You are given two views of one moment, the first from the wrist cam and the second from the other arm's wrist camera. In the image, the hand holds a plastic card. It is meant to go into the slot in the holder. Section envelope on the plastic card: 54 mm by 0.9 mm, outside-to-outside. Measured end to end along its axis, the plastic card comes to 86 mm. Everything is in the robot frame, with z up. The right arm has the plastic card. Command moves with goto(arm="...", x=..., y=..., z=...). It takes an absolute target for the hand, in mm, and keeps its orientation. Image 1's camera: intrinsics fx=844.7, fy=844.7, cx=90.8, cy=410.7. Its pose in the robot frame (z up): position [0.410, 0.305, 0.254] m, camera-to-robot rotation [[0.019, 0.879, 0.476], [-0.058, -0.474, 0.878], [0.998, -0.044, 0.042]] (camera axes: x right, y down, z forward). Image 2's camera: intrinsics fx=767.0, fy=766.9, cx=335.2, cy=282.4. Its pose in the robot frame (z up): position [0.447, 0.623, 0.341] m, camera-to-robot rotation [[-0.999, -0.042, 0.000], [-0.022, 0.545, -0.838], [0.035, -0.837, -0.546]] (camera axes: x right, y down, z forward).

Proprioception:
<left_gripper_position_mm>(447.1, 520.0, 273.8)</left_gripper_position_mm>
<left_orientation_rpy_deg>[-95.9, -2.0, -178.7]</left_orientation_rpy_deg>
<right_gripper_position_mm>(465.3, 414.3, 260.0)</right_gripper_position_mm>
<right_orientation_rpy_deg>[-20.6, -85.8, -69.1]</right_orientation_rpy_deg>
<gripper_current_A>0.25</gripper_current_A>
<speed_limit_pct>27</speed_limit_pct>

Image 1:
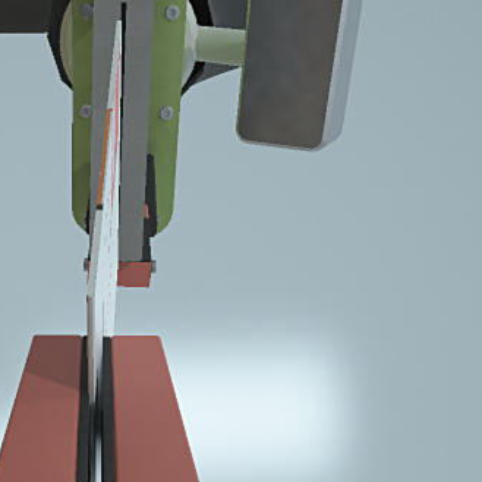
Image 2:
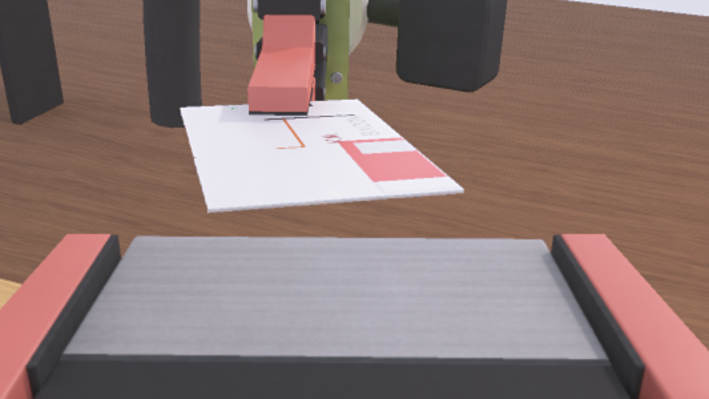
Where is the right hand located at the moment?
(465.3, 414.3, 260.0)
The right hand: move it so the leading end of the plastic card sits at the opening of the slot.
goto(arm="right", x=465.3, y=448.3, z=263.5)
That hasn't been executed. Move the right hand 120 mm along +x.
goto(arm="right", x=585.3, y=414.3, z=260.0)
